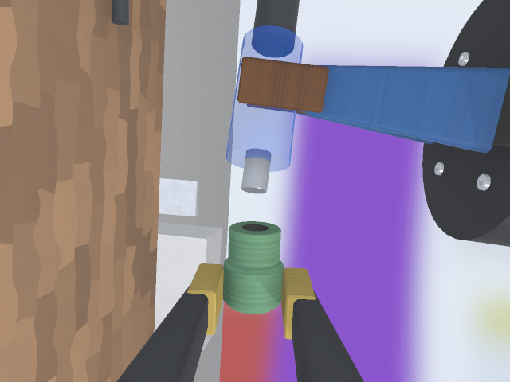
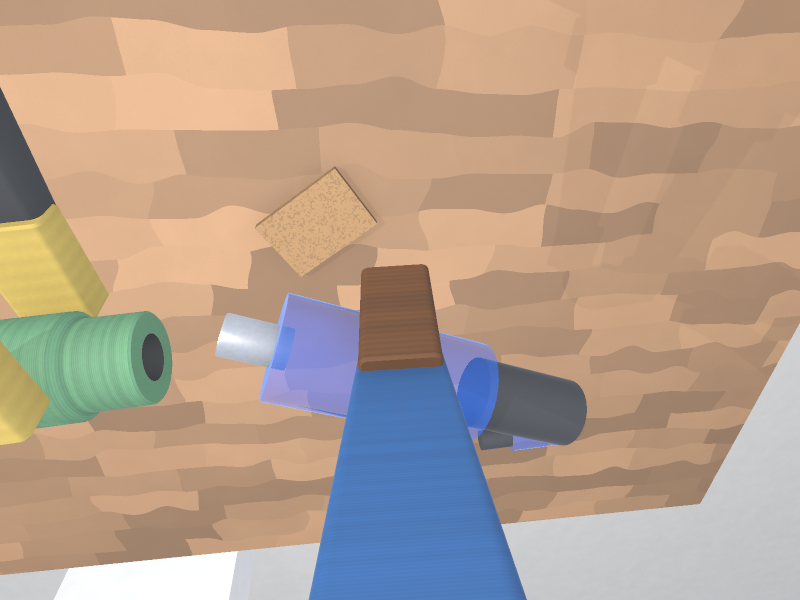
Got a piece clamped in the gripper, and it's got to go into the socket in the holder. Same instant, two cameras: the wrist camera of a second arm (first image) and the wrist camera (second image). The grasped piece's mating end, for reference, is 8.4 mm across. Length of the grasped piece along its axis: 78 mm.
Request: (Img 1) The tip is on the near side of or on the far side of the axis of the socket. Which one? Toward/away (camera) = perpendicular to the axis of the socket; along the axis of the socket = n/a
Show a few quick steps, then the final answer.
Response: Img 1: tip at (253, 190), socket at (255, 227)
Img 2: tip at (221, 334), socket at (153, 357)
Let g be the gap along the axis, d the offset away from img 1's camera, and s the offset to the right in img 1
s ≈ -0.9 mm
In img 1 it looks 11.9 mm out along the axis: 0.96 g + 0.27 d = 11.9
In img 2 it looks -2.7 mm across the axis (down is positive): 0.72 d + 0.7 s = -2.7
Solving: g = 13.2 mm, d = -2.9 mm
So: Near side
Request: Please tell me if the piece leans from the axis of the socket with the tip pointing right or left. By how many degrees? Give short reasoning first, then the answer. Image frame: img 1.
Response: Tip at (253, 190)
50 mm back along its center line: (271, 54)
If it were straight, that would be at (260, 26)
The difference has a component of 13.0 px right
At about 3.07 px/mm, that's 13.0 / 3.07 = 4.2 mm
Its back end leans asin(4.2 / 50) = 5° that way, so its tip points left
So: Left, 5°
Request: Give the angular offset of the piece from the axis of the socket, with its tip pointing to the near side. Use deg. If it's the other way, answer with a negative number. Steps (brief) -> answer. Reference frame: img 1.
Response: If it were straight, the piece would be seen about 80° from end-on
It's seen about 104° from end-on
Its back end leans 104 - 80 = 24° to the far side, so its tip points to the near side
So: 24
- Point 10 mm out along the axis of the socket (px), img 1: (256, 198)
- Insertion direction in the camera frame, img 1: [-0.04, 0.98, 0.19]
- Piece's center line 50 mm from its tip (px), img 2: (458, 388)
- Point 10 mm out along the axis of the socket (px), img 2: (207, 350)
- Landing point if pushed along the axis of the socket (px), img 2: (148, 342)
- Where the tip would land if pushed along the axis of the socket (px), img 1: (252, 229)
